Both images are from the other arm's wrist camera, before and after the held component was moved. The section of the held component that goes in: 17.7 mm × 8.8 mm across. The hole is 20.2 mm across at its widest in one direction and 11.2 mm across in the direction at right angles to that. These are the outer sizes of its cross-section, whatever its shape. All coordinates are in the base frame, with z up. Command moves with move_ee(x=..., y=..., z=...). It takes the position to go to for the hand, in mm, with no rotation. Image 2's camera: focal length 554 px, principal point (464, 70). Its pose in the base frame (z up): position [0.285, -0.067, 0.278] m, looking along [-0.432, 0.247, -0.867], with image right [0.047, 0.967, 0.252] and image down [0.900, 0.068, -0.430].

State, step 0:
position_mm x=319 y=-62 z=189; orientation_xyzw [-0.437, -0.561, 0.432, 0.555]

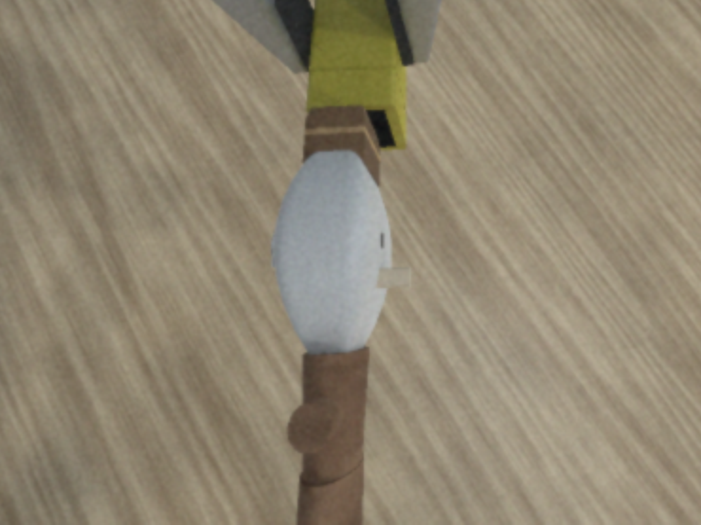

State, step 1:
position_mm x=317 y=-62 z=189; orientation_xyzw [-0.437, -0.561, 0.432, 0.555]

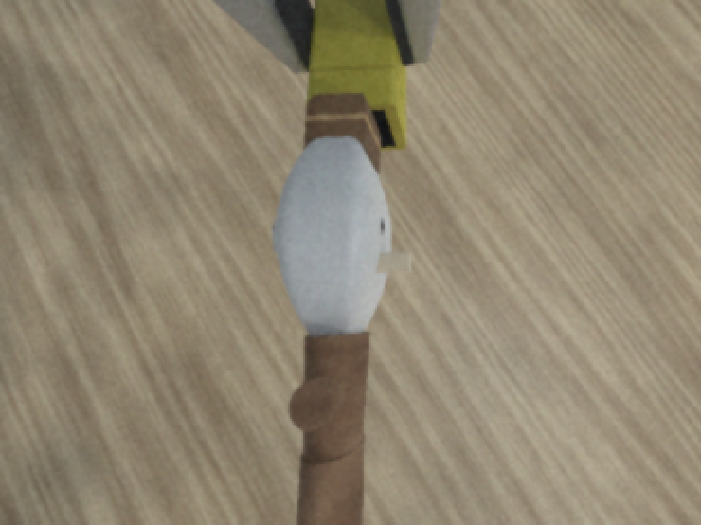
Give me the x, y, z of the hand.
x=317 y=-62 z=189
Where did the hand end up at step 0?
x=319 y=-62 z=189
